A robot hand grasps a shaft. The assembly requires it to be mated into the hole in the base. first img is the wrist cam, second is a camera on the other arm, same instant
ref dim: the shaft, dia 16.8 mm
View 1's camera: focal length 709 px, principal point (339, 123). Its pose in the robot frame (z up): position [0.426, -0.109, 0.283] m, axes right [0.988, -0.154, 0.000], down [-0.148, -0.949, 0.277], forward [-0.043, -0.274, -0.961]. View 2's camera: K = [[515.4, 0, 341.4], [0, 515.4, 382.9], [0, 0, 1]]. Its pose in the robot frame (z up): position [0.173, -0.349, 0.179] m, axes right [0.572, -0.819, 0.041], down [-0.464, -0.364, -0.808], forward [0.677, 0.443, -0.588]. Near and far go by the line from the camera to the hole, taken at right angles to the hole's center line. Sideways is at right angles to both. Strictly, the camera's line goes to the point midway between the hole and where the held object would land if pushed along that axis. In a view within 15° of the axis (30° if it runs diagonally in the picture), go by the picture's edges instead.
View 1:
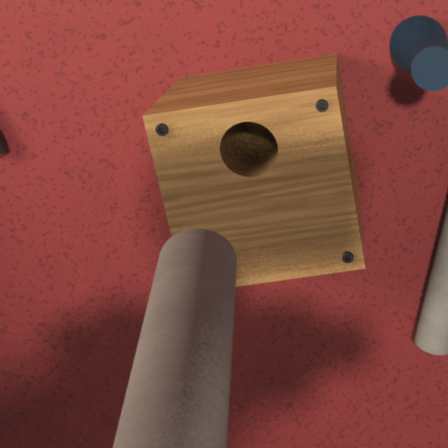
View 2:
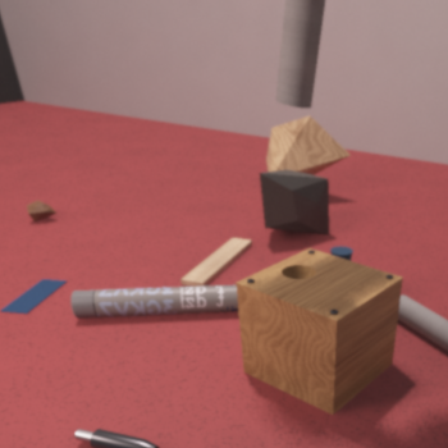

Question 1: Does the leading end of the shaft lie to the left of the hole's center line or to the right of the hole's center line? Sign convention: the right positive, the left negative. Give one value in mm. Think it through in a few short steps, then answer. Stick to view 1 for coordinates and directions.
Tip at (198, 262), hole at (248, 149)
Gap along the axis ≈ 83.9 mm
Pushed straight in, it lands at (246, 144)
Its miss has a component of 4.0 px to the left
Scale that way ≈ 3.03 px/mm
Offset = 4.0 / 3.03 = 1.3 mm
Answer: -1.3
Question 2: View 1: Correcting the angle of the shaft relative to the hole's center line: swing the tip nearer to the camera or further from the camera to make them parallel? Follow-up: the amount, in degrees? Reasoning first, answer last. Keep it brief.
If it were straight, the shaft would be seen about 29° from end-on
It's seen about 33° from end-on
Its rear end leans 33 - 29 = 4° further from the camera, so its tip points nearer to the camera
Answer: further, 4°
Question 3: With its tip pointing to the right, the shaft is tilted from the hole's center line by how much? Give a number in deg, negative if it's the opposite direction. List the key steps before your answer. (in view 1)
Tip at (198, 262)
50 mm back along its center line: (171, 441)
If it were straight, that would be at (134, 416)
The difference has a component of 44.2 px to the right
At about 6.62 px/mm, that's 44.2 / 6.62 = 6.7 mm
Its rear end leans asin(6.7 / 50) = 8° that way, so its tip points to the left
Answer: -8
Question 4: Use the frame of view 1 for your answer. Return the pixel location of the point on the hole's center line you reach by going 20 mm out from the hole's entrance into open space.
(240, 170)
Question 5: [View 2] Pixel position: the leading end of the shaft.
(293, 103)
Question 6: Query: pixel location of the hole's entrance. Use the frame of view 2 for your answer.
(298, 271)
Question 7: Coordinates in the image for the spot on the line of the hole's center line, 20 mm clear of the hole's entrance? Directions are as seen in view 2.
(298, 237)
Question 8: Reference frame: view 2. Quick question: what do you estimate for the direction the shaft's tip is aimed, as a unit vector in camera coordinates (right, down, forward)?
[-0.18, 0.80, 0.57]
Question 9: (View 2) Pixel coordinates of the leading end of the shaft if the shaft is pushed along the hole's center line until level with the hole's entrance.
(295, 271)
